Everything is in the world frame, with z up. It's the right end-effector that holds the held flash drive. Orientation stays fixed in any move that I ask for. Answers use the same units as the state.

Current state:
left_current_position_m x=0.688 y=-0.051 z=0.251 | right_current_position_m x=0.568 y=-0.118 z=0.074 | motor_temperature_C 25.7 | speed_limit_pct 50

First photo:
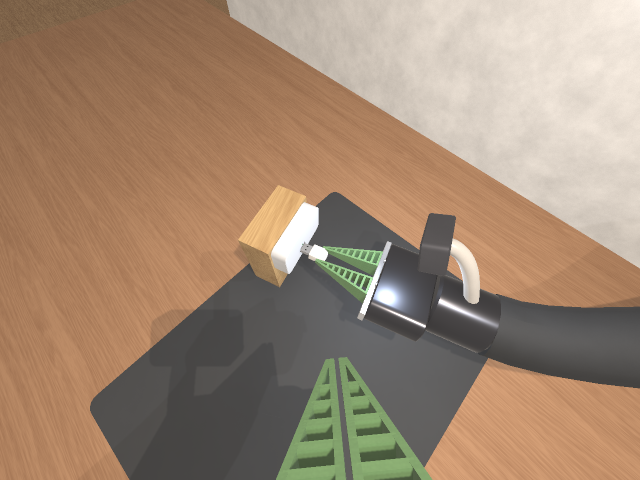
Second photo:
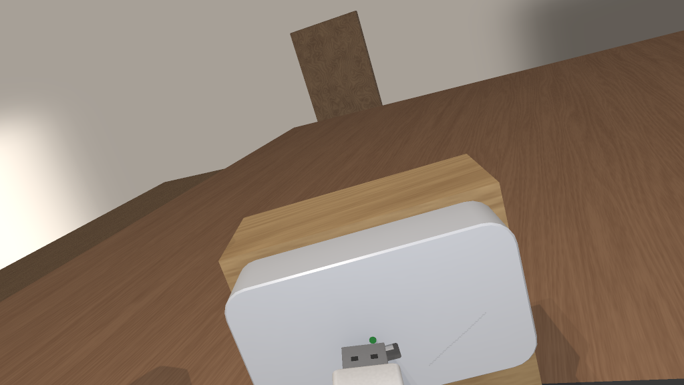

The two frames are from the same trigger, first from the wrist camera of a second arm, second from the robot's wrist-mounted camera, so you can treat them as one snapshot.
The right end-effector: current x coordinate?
0.568

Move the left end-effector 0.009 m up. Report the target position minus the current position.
x=0.000 y=0.000 z=0.009
